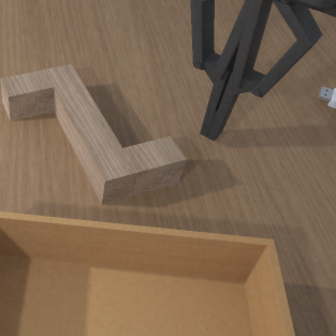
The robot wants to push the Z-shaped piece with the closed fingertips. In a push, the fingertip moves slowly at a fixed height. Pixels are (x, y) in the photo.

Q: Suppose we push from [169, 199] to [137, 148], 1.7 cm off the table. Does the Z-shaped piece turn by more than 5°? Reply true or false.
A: true
